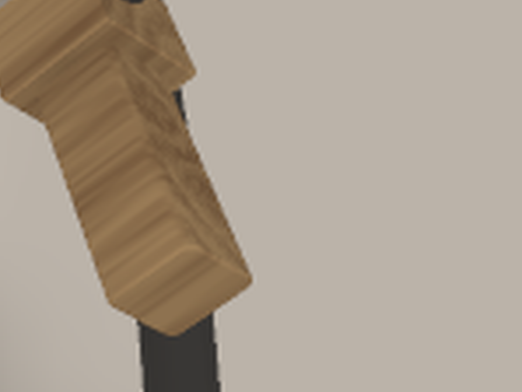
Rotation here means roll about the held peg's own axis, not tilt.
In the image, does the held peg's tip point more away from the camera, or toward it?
Toward
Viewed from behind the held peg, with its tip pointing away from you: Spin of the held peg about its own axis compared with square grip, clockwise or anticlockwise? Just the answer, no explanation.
Anticlockwise
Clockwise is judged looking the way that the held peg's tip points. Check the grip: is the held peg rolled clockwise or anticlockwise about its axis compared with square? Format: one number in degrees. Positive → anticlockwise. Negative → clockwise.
16
